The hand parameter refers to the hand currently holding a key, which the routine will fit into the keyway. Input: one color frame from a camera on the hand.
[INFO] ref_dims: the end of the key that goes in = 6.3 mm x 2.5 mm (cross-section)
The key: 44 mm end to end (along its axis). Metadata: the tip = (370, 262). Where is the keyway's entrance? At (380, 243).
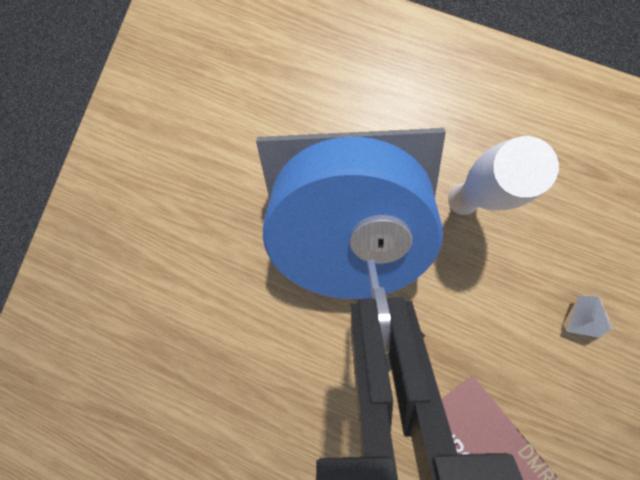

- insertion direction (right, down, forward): [0.07, -0.70, 0.72]
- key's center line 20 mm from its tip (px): (375, 292)
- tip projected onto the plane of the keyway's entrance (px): (368, 232)
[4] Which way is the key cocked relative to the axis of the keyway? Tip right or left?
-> left
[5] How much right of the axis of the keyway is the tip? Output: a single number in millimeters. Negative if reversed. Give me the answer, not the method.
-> -5.4
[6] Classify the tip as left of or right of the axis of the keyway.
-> left
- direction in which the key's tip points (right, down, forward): [0.00, -0.56, 0.83]
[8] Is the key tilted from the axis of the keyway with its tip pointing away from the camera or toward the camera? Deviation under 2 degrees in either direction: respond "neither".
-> away
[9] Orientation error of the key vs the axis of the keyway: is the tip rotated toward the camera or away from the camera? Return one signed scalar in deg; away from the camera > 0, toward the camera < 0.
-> 10
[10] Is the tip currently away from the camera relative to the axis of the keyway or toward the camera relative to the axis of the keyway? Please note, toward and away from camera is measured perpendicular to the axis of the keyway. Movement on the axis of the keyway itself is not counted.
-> toward
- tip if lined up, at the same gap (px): (383, 273)
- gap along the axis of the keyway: 19.2 mm
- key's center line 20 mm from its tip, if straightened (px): (371, 299)
